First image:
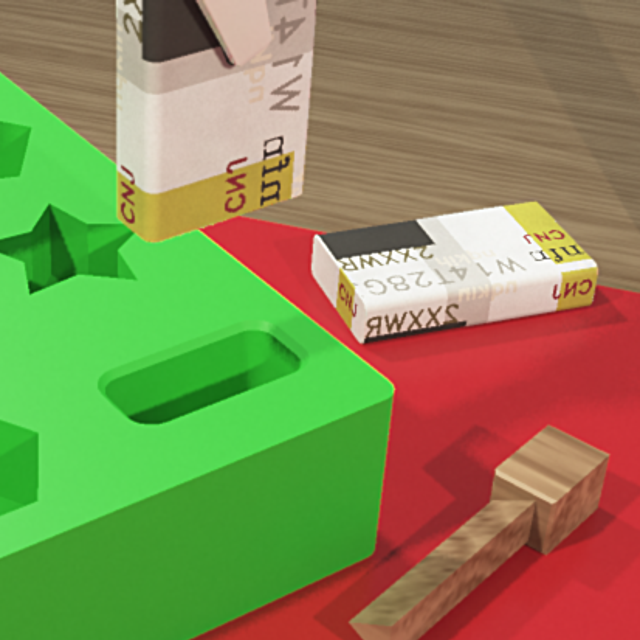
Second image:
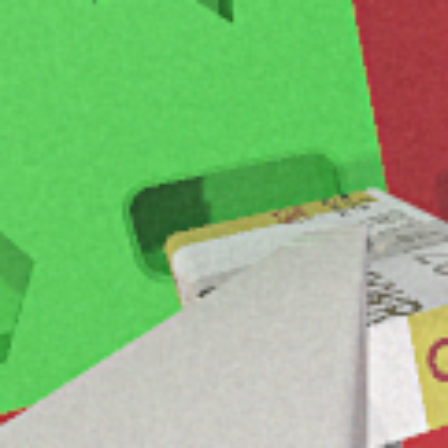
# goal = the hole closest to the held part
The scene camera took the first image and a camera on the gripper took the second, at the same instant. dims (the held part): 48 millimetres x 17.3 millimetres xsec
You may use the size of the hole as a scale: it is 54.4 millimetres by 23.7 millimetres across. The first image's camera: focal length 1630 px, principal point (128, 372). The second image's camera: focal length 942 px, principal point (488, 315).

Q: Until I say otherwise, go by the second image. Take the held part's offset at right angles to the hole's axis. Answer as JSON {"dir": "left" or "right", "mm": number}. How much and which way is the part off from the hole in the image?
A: {"dir": "right", "mm": 1}
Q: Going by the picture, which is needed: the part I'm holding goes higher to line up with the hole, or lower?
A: lower
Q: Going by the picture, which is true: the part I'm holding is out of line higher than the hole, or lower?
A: higher
